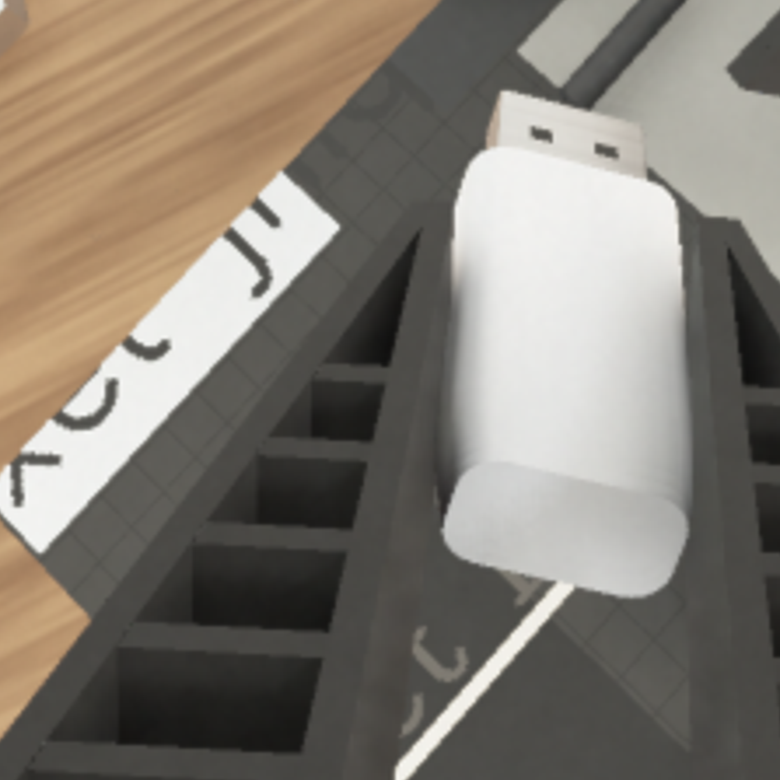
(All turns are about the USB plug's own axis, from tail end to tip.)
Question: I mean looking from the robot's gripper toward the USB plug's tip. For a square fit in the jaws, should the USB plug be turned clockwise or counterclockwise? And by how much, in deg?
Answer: counterclockwise, 14°
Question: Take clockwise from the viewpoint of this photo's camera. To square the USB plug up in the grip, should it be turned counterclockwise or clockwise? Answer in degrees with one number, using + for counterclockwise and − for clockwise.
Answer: 14
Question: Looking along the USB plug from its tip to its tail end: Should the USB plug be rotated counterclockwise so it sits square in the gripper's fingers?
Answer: no
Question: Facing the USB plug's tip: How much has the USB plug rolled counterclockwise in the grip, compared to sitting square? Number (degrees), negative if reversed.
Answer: 14
